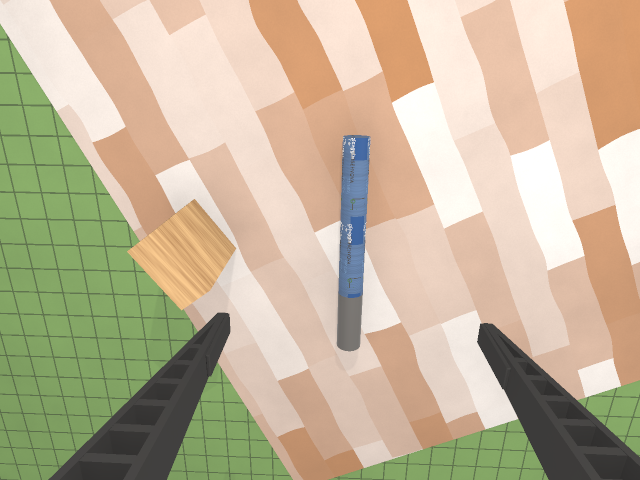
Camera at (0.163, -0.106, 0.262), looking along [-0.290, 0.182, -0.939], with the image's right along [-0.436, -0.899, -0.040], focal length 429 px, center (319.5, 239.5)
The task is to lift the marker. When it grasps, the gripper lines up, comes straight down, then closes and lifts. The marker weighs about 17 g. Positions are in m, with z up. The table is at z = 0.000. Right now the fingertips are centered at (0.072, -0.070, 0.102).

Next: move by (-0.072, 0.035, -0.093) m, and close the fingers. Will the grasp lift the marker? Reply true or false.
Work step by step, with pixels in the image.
Open fingertips: (269, 353) and (421, 359)
Their height above the table: 0.009 m
Way in: clear.
Between the pads: nothing. They close 0.005 m to the side of it.
Answer: false
